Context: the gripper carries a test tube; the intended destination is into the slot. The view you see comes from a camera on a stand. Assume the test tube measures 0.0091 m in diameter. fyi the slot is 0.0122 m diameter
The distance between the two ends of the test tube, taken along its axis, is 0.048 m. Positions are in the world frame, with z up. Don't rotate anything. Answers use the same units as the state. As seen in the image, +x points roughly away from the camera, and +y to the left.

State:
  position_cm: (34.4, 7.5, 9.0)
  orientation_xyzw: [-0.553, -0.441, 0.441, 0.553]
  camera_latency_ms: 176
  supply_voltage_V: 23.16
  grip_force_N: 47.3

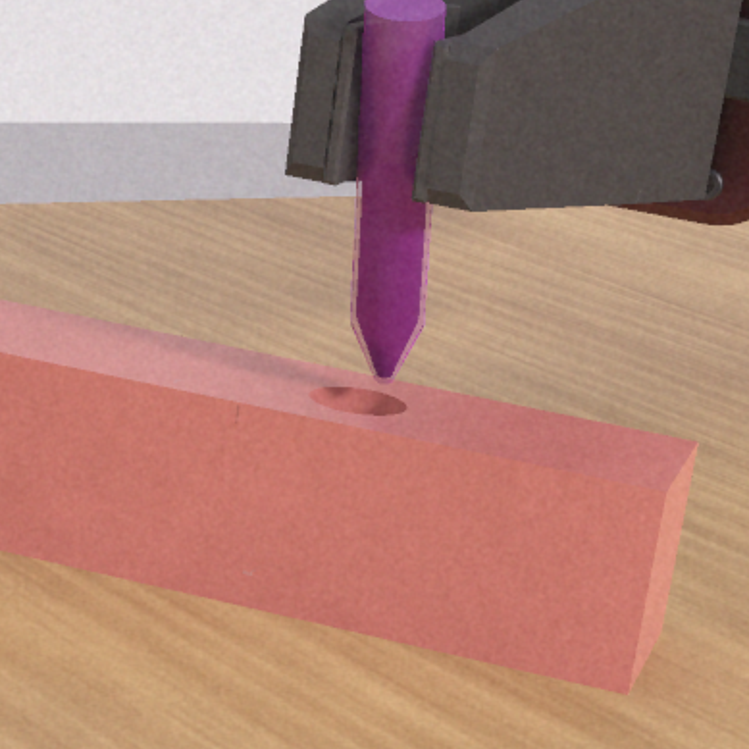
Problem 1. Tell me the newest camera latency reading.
176 ms
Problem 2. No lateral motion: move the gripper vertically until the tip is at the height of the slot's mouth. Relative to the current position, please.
(0.0, 0.0, -0.3)
